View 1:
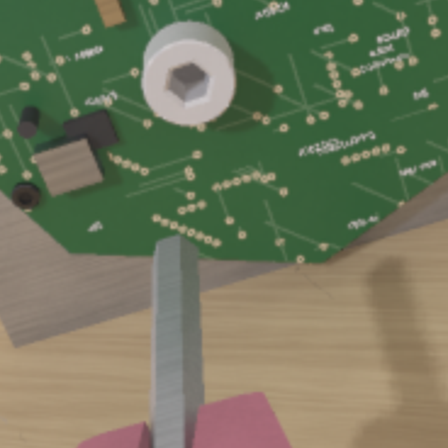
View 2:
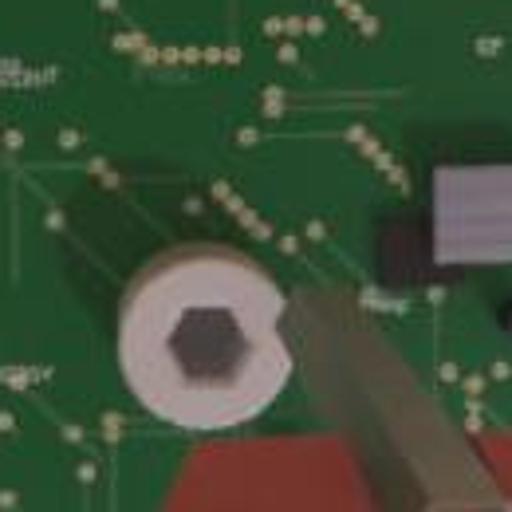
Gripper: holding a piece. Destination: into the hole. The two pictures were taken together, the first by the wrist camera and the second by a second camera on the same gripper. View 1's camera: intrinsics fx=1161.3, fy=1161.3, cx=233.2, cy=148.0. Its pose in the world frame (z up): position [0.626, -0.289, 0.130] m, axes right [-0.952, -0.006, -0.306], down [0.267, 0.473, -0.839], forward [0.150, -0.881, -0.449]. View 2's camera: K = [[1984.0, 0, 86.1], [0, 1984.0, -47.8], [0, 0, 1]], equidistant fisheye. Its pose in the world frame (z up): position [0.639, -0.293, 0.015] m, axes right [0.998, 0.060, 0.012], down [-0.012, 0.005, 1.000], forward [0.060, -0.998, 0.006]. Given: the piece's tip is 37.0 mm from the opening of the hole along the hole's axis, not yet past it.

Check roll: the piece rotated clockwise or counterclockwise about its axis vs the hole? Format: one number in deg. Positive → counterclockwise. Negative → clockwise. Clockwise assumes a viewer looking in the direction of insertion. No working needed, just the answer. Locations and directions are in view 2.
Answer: -0.7
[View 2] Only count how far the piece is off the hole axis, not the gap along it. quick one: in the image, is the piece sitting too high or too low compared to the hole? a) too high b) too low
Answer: a
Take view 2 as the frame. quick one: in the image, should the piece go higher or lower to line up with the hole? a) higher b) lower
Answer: b
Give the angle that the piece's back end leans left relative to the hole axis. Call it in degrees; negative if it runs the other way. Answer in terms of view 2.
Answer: 0.0
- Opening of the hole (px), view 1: [189, 84]
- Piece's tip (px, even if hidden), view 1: [175, 252]
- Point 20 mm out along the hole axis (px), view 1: [191, 136]
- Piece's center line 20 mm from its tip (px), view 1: [176, 334]
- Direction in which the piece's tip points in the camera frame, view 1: [-0.05, -0.46, 0.89]
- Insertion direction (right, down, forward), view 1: [-0.05, -0.46, 0.89]
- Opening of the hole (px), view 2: [207, 344]
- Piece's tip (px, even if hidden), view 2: [320, 323]
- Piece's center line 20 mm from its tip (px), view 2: [357, 384]
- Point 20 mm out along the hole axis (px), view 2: [222, 394]
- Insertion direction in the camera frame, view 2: [0.00, -0.01, 1.00]
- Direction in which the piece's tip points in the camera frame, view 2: [0.00, -0.01, 1.00]
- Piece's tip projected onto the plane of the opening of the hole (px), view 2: [272, 245]
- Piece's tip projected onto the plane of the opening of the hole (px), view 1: [173, 139]
